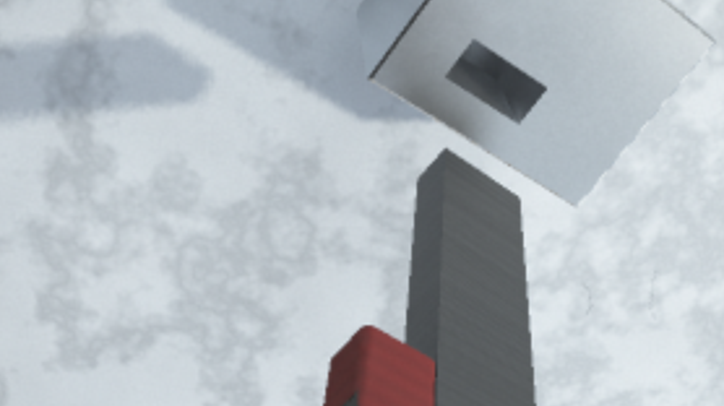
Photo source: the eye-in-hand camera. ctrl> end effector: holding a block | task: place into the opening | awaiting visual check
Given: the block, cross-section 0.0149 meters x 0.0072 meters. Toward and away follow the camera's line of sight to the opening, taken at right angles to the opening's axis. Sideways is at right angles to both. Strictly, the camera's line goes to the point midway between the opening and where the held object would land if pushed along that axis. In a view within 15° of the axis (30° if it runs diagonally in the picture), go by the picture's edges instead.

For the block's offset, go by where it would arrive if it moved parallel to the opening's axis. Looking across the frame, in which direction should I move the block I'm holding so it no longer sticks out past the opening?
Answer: To the right.
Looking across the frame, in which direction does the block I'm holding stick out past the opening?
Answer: To the left.
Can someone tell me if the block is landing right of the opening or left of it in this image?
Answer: It's landing left of it.
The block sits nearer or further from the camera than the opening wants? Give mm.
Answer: Further, 9.5 mm.
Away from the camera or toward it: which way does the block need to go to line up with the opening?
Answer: toward
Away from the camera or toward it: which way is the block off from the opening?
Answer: away
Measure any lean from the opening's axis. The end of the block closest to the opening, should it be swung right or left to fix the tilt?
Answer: It should be swung left.
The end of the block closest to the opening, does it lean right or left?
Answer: It leans right.
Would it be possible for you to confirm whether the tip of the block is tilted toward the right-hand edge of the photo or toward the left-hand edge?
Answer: It is tilted toward the right-hand edge.
